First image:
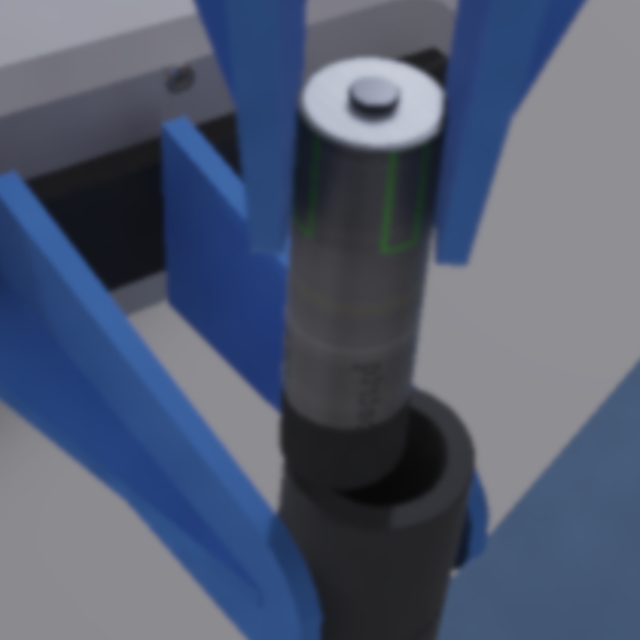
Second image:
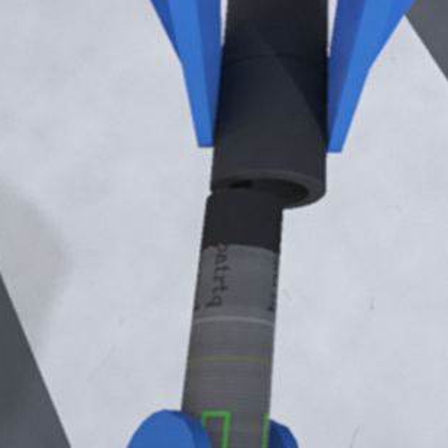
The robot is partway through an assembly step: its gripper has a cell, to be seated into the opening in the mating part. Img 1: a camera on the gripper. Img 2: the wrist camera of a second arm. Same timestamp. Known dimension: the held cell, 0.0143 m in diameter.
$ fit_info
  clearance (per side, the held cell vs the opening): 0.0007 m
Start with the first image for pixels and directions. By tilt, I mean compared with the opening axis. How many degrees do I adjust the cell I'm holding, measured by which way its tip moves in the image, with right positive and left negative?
-2°

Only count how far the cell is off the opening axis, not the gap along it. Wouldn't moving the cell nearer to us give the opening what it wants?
No

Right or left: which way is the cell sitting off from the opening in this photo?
left

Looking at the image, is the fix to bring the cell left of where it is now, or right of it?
The fix is to bring it right.

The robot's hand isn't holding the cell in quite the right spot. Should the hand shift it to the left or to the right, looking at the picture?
It should shift it to the right.
